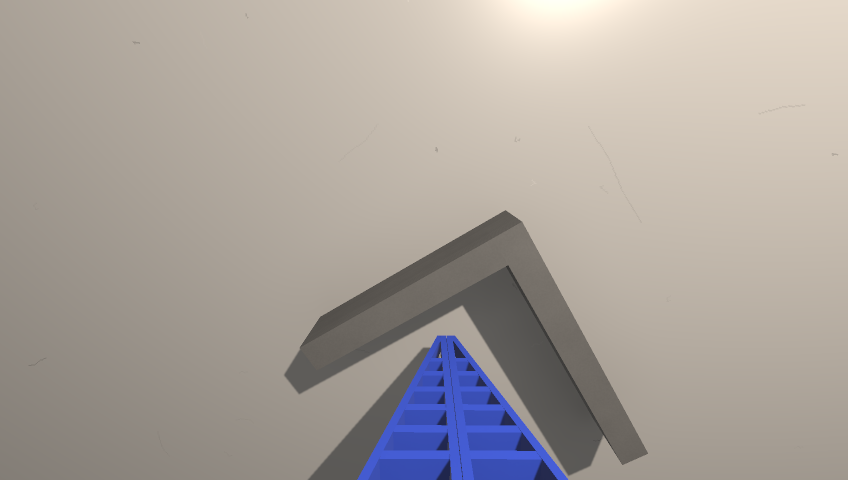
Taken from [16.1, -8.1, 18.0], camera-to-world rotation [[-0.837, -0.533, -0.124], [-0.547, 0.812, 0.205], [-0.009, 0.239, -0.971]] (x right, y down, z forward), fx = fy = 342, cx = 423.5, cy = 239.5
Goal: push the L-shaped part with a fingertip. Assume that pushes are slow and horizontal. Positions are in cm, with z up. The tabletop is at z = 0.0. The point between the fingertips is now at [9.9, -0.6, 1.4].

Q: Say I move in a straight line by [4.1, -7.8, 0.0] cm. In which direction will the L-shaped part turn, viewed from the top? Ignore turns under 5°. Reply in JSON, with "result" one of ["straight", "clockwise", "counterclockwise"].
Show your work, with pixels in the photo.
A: The push goes from [446, 340] to [465, 175].
In the photo, it goes mostly up.
The center of mass is at [496, 319].
The push's line passes left of the center of mass.
Pushing up, left of the center of mass, turns it clockwise.
Answer: {"result": "clockwise"}
